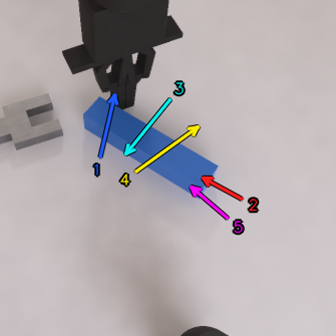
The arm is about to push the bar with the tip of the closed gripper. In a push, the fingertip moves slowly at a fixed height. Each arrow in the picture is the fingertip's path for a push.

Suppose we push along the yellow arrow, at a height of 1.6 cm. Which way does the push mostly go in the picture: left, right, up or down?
right

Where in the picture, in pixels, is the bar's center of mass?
(147, 146)

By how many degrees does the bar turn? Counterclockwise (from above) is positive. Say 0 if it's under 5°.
45
